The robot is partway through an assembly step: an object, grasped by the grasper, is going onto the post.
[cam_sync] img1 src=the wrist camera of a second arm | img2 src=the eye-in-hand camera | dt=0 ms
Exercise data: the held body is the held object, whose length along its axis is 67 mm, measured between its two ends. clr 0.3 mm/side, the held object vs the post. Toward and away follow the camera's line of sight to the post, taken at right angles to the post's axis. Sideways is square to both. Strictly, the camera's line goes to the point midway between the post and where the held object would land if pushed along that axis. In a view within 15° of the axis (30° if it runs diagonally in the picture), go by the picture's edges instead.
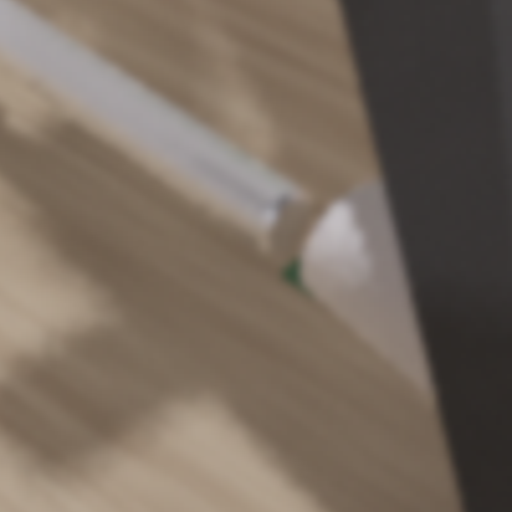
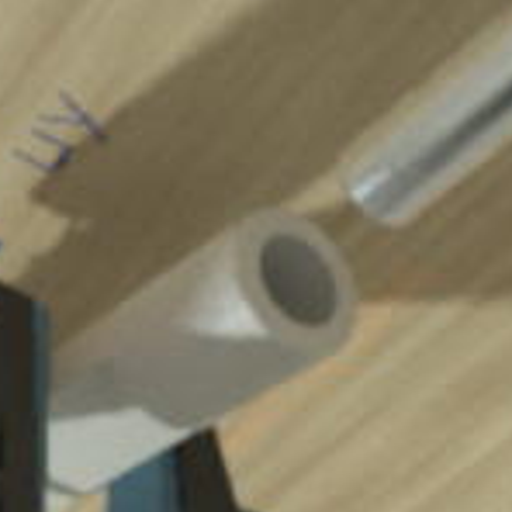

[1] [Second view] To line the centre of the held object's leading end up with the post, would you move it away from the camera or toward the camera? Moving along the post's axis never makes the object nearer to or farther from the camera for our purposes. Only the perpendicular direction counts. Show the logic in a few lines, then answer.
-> The second view: leading end at (298, 280), post at (368, 190)
The first view: leading end at (347, 234), post at (290, 226)
Let g be the gap along the axis, d the offset away from the second view's camera, and s the offset downward in the second view
s ≈ 2.0 mm
In the second view it looks 8.5 mm out along the axis: 0.88 g - 0.48 d = 8.5
In the first view it looks 4.9 mm out along the axis: 0.84 g + 0.54 d + 0.08 s = 4.9
Solving: g = 7.8 mm, d = -3.4 mm
Answer: Away
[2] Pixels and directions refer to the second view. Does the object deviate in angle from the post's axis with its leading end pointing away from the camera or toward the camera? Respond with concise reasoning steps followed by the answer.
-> Leading end at (298, 280)
30 mm back along its center line: (83, 416)
If it were straight, that would be at (77, 457)
The difference has a component of 27.3 px away from the camera
At about 7.35 px/mm, that's 27.3 / 7.35 = 3.7 mm
Its back end leans asin(3.7 / 30) = 7° that way, so its leading end points toward the camera
Answer: Toward
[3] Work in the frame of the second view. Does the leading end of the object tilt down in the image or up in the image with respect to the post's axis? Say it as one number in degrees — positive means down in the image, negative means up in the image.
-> 5
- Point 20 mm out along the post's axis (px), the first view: (443, 329)
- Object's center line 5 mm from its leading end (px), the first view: (384, 265)
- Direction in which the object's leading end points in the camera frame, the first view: [-0.62, -0.47, 0.62]
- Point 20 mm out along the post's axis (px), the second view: (205, 325)
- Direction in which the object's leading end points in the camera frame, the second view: [0.57, -0.37, -0.73]
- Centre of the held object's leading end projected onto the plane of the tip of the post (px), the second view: (367, 224)
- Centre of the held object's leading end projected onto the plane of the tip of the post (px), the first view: (289, 195)
